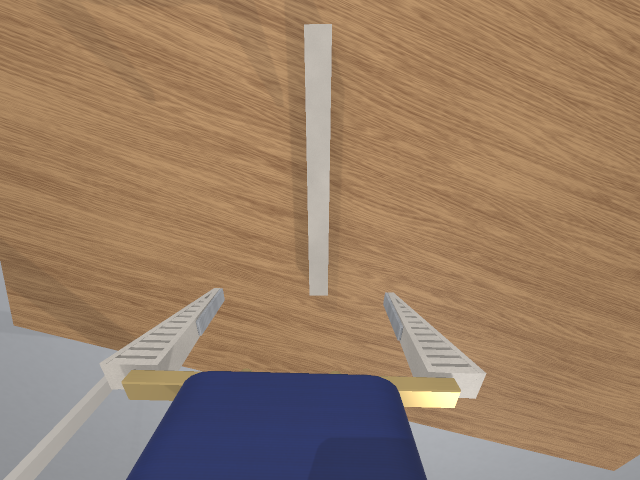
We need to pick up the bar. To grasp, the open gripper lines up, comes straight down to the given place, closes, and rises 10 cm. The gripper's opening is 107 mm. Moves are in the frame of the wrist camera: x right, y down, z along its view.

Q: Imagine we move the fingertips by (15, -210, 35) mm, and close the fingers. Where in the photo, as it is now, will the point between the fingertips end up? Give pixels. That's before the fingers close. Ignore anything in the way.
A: (324, 30)

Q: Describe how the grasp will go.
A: It's held firmly, and lifts cleanly.

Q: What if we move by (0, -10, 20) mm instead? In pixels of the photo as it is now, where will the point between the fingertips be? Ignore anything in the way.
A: (305, 276)

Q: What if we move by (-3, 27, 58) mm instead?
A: (305, 309)
